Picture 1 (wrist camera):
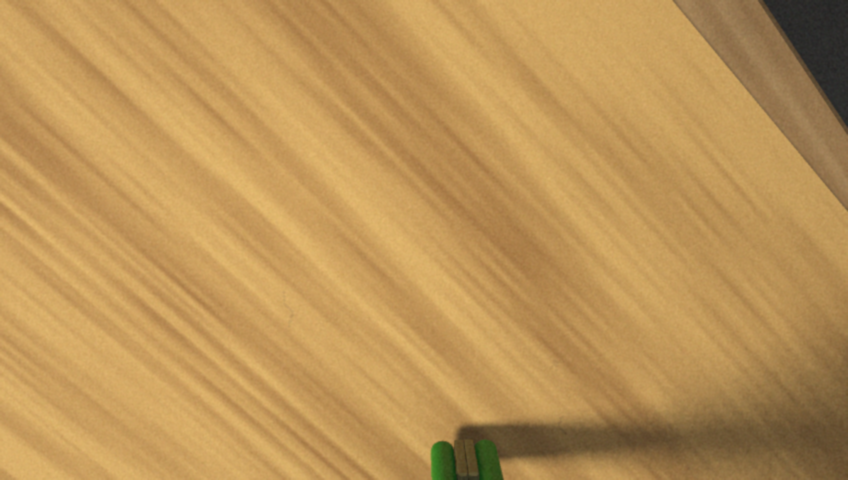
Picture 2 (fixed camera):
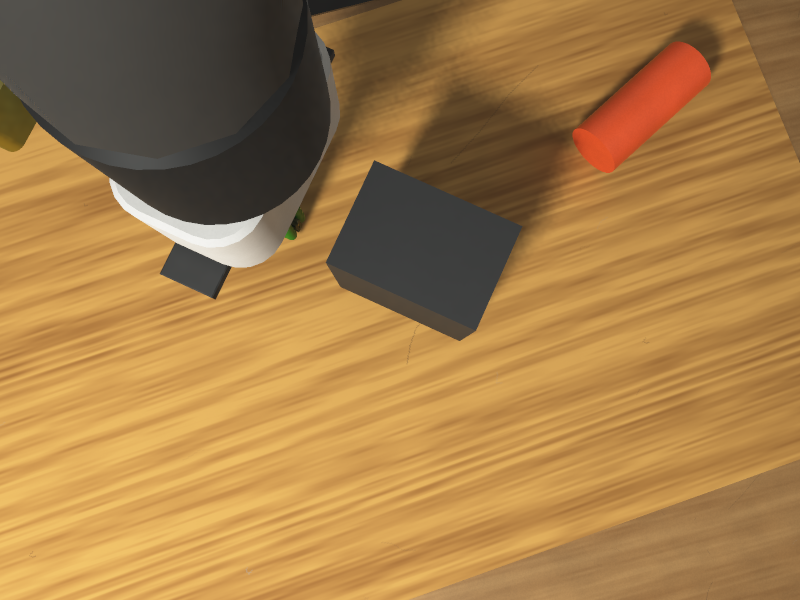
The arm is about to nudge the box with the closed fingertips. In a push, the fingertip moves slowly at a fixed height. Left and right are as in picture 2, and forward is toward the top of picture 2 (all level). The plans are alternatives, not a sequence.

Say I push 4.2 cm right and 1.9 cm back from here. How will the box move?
It slides along with almost no turn.

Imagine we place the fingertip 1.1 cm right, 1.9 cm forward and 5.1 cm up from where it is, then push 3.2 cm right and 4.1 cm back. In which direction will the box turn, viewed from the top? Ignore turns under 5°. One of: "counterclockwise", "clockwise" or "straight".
counterclockwise

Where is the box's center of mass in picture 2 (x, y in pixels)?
[421, 260]

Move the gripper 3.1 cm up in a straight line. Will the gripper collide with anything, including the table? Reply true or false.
false

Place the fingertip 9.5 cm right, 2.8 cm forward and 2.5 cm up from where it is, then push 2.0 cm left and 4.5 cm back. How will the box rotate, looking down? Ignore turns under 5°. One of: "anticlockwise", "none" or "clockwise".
none

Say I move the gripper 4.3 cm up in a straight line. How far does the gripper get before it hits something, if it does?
All the way

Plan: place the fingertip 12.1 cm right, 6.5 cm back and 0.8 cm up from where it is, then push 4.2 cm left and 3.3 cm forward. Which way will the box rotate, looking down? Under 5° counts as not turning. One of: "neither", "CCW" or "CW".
neither

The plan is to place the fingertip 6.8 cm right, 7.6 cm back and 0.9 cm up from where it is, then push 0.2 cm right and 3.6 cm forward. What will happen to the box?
It slides along with almost no turn.

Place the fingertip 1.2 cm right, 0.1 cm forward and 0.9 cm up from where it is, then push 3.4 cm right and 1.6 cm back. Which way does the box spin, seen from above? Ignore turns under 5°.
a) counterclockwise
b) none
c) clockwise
b

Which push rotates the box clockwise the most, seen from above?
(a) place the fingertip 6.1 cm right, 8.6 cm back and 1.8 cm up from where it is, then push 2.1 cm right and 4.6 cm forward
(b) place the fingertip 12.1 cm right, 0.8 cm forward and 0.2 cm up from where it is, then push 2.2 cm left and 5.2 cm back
(b)

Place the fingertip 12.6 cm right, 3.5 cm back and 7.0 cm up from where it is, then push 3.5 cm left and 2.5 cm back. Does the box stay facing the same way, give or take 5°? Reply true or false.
false
